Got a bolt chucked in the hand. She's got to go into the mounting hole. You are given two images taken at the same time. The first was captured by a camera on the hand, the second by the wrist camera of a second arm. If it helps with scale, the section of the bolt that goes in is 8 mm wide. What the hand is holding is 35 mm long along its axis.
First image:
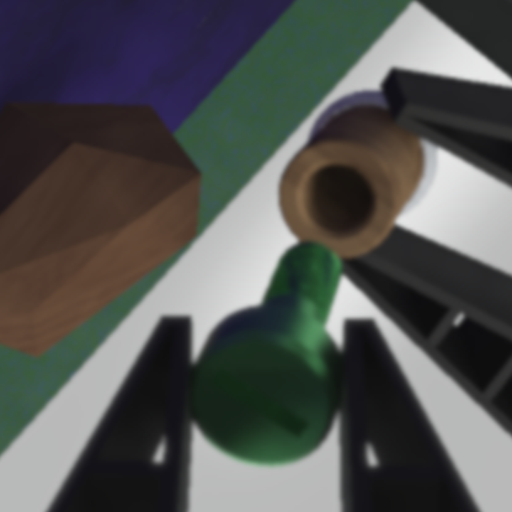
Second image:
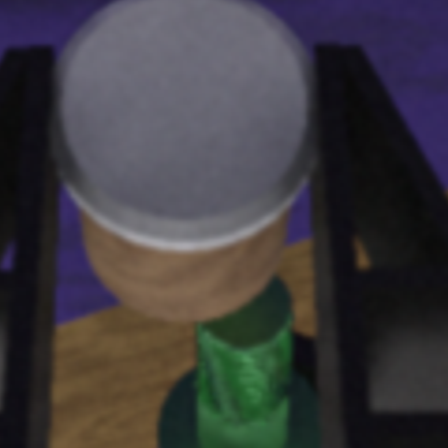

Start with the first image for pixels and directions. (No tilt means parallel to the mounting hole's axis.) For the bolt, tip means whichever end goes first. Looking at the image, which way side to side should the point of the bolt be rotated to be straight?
Right

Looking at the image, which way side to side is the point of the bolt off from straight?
Left

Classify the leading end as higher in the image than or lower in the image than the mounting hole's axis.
Lower

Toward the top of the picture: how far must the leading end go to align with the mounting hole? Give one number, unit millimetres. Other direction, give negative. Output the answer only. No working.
5.3

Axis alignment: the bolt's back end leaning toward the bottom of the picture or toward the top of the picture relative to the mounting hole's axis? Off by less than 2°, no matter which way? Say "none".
Down

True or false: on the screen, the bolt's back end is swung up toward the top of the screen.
False

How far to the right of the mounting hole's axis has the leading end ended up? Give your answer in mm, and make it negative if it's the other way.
-0.3
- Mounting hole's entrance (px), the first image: (336, 199)
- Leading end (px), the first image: (309, 270)
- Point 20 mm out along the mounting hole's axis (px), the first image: (298, 246)
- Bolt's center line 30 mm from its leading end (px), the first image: (268, 381)
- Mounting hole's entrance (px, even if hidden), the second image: (184, 225)
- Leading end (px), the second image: (244, 305)
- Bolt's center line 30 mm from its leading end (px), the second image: (241, 440)
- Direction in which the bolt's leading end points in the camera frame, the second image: [-0.02, -0.48, -0.88]
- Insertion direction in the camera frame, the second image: [-0.01, -0.38, -0.93]
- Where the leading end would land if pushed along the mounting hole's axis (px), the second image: (248, 256)
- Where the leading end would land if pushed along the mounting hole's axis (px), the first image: (332, 240)

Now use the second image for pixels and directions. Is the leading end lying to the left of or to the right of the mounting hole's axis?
Right

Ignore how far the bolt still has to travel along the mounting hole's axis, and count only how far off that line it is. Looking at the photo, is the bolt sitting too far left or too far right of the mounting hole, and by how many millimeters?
Too far right, 4.8 mm
